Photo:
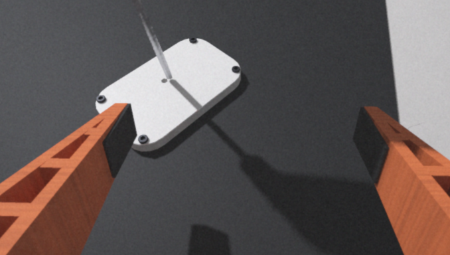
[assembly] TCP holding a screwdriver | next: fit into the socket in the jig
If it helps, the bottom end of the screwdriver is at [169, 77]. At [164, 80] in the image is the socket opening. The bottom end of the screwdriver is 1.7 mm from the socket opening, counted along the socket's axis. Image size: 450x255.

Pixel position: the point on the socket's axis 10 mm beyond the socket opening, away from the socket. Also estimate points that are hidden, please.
[160, 67]
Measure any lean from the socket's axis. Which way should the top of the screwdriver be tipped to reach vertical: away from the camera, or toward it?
away
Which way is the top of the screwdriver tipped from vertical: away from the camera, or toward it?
toward
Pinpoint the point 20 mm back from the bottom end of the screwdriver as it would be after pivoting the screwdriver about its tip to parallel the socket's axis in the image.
[163, 48]
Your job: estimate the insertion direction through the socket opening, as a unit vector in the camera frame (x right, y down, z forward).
[-0.01, 0.58, 0.81]
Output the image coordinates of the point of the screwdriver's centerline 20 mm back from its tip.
[158, 51]
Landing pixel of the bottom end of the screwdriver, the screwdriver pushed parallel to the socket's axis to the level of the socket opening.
[170, 79]
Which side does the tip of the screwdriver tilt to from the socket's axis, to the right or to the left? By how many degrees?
7 deg right
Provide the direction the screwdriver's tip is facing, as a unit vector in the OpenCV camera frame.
[0.08, 0.49, 0.87]
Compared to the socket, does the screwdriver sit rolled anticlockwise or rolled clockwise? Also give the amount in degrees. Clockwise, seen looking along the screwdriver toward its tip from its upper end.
Hard to tell from this view: probably between 27 deg clockwise and 23 deg anticlockwise. I'd look again from closer, or from another side.
